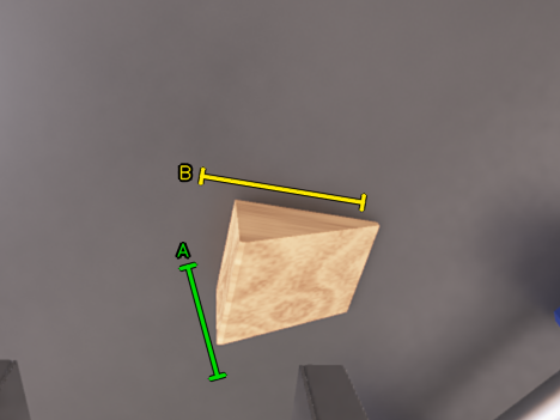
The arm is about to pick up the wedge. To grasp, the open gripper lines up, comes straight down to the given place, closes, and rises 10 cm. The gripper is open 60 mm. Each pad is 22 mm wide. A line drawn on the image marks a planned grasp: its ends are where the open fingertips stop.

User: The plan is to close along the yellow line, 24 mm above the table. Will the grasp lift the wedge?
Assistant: No.
